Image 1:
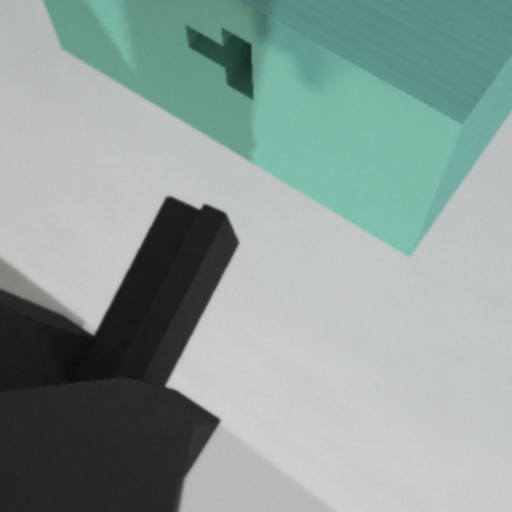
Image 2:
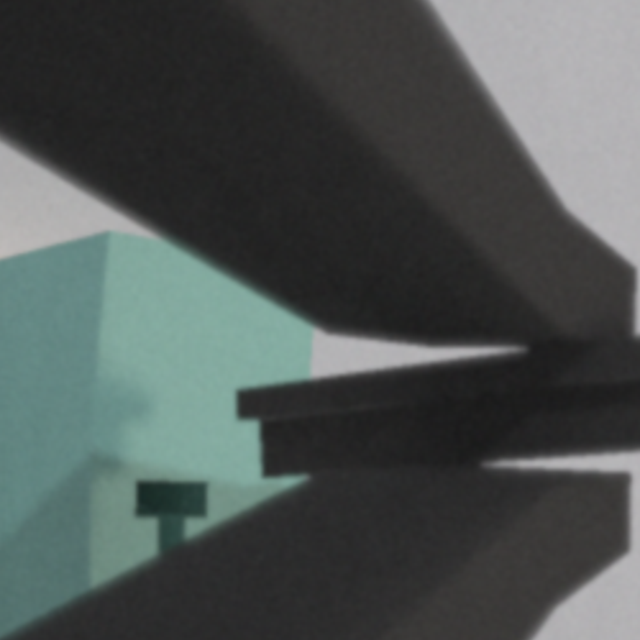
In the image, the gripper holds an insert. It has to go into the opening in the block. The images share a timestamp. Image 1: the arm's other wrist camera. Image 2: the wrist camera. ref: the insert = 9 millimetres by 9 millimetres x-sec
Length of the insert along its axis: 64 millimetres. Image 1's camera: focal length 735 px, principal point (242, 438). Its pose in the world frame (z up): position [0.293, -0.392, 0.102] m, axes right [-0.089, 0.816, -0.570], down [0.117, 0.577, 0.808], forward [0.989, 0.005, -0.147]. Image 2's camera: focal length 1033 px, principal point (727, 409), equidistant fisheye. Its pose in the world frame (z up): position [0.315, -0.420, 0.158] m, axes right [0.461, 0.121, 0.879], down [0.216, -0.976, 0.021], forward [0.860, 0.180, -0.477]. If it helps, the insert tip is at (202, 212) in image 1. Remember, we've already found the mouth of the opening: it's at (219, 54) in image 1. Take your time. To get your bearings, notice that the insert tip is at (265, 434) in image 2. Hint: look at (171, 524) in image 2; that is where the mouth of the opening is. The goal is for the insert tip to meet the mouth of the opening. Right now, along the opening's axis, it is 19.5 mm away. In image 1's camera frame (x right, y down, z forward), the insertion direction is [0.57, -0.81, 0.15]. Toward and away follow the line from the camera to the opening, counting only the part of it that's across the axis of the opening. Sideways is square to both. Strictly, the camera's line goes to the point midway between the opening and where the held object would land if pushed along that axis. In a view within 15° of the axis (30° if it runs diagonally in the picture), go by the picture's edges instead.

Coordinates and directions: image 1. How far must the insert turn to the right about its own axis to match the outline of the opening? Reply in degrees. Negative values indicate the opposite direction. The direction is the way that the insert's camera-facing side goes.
2
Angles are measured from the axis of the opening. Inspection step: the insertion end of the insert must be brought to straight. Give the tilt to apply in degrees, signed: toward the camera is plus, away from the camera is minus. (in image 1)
-5°
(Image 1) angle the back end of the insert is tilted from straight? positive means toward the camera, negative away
-5°
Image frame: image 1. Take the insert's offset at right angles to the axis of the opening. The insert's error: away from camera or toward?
Toward the camera.
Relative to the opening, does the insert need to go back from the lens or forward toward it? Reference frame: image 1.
Back from the lens, 5.2 mm.
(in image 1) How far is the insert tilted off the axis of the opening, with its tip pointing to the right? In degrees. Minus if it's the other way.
-10
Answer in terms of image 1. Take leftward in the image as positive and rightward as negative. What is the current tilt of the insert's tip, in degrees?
10°
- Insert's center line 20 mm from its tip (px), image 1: (126, 359)
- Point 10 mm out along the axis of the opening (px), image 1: (173, 112)
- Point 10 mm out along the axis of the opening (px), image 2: (216, 533)
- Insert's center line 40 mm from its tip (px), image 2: (611, 399)
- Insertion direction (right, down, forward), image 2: [-0.88, -0.02, 0.48]
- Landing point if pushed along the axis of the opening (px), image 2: (171, 428)
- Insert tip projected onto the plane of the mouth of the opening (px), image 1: (292, 94)
